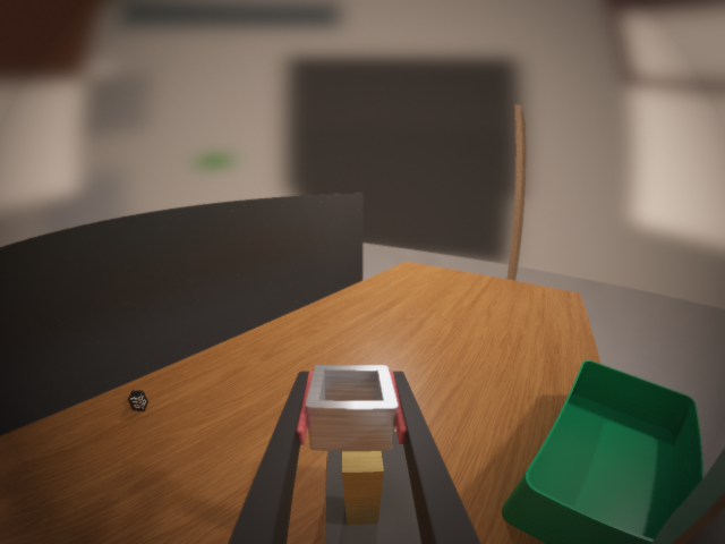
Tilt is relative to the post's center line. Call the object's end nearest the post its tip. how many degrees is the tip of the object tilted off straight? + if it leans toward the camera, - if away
+7°
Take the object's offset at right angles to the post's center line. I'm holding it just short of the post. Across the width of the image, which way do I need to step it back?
To the right.
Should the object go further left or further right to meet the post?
right
